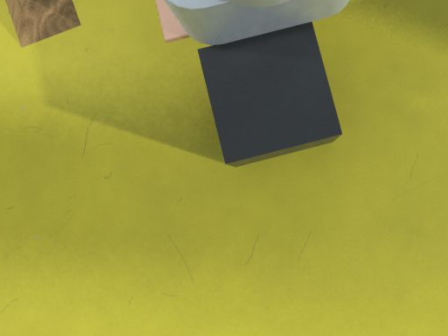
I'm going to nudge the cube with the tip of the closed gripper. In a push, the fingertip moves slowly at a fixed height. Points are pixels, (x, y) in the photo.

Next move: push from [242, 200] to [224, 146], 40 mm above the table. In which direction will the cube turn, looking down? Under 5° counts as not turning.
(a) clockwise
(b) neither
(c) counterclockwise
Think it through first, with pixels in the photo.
In the photo, it goes mostly up.
The center of mass is at [270, 99].
The push's line passes left of the center of mass.
Pushing up, left of the center of mass, turns it clockwise.
Answer: a
